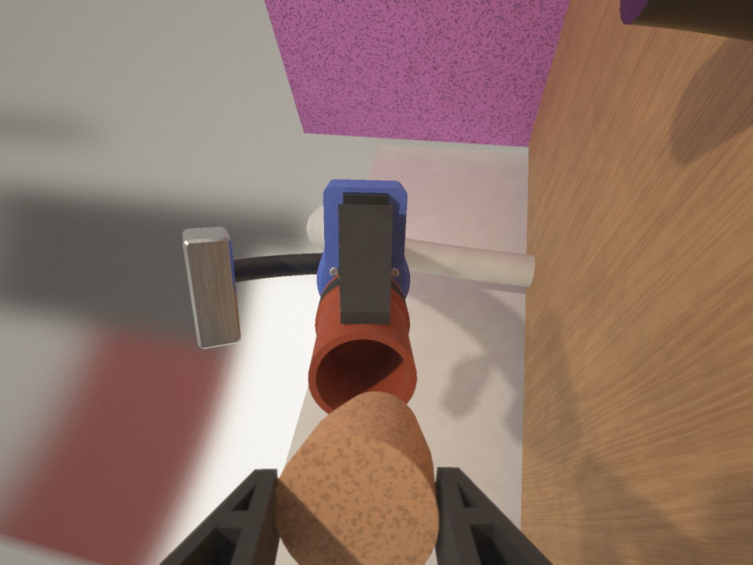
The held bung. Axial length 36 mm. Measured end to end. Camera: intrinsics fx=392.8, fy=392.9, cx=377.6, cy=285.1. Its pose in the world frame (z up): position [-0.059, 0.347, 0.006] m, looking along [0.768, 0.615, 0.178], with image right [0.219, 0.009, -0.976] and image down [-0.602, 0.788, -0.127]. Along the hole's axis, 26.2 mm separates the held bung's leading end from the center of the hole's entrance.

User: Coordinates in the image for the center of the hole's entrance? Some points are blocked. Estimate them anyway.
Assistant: [362, 380]
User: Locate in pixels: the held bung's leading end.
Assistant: [377, 431]
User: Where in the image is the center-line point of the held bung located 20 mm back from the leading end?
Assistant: [366, 470]
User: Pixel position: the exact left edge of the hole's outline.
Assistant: [315, 381]
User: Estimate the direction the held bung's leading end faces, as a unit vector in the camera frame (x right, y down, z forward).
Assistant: [0.14, -0.11, 0.99]
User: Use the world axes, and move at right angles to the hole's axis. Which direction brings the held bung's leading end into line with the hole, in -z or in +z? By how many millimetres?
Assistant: 4.3 mm +z
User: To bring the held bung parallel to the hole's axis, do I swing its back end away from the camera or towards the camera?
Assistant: away
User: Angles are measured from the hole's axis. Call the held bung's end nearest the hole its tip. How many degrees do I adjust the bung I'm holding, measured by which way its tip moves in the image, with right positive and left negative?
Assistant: -9.7°
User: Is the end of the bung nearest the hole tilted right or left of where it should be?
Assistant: right
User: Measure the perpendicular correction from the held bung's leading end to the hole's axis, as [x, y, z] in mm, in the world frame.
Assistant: [-1.2, 0.3, 4.3]
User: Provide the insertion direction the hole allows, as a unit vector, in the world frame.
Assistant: [0.93, 0.28, 0.25]
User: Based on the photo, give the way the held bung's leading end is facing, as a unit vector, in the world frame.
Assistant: [0.85, 0.52, 0.06]
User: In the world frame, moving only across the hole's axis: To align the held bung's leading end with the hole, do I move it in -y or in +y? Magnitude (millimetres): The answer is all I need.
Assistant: 0.3 mm +y
